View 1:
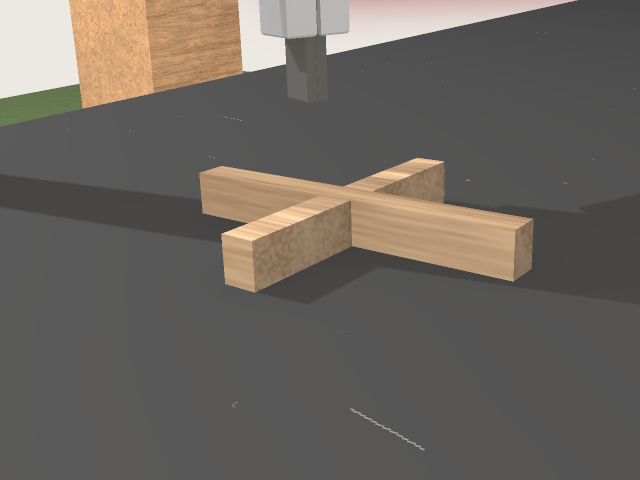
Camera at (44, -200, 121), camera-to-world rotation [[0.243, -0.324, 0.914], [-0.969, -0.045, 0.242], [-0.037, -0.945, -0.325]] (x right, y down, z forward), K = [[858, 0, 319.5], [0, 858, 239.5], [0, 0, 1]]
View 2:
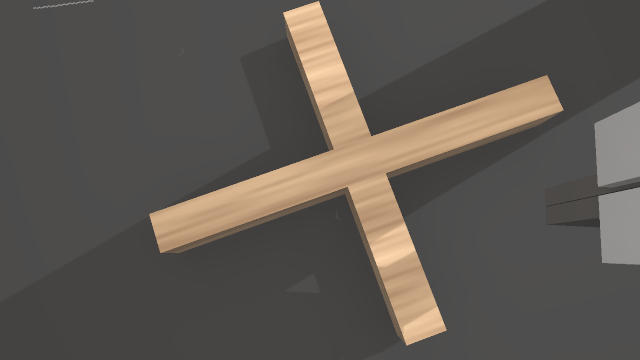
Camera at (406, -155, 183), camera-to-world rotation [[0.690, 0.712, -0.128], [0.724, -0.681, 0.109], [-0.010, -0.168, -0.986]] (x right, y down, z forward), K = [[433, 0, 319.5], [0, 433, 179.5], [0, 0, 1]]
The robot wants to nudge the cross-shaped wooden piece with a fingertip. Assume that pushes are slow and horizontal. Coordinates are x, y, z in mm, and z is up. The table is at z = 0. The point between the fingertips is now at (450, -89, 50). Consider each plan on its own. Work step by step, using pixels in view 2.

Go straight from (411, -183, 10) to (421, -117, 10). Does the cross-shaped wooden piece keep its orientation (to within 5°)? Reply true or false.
Center of mass: (357, 166)
Path: (282, 314) to (419, 214)
Looking along the push, its line passes 30 mm right of the center of mass.
Pushing on the right turns it counterclockwise.
Answer: false

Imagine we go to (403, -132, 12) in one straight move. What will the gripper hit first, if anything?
Path of the gripper's tip: (579, 208) to (360, 207)
Height above the table: 50 mm to 12 mm
After 58 mm, a finger hits the cross-shaped wooden piece at (372, 206).
Answer: The cross-shaped wooden piece

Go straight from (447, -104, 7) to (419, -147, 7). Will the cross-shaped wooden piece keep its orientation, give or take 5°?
Center of mass: (357, 166)
Path: (487, 240) to (363, 262)
Looking along the push, its line passes 38 mm left of the center of mass.
Pushing on the left turns it clockwise.
Answer: No.

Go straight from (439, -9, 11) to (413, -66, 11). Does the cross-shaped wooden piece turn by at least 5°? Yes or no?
Center of mass: (357, 166)
Path: (630, 67) to (492, 115)
Looking along the push, its line passes 1 mm right of the center of mass.
That leaves almost no lever to turn it.
Answer: No

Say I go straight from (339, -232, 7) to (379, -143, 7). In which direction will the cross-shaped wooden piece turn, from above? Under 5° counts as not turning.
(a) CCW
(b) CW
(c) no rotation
Center of mass: (357, 166)
Path: (71, 265) to (301, 184)
Looking along the push, its line passes 1 mm left of the center of mass.
That leaves almost no lever to turn it.
Answer: c
